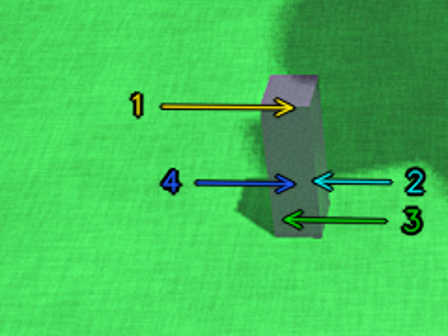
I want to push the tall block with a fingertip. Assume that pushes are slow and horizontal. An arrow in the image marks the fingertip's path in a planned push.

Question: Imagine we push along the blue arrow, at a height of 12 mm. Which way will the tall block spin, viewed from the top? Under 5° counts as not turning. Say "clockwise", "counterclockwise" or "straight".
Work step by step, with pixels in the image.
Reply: The push goes from (197, 182) to (292, 184).
In the image, it goes mostly right.
The center of mass is at (296, 157). Projected to the push's height, it's at (300, 197).
The push's line passes above the center of mass.
Pushing right, above the center of mass, turns it clockwise.
Answer: clockwise
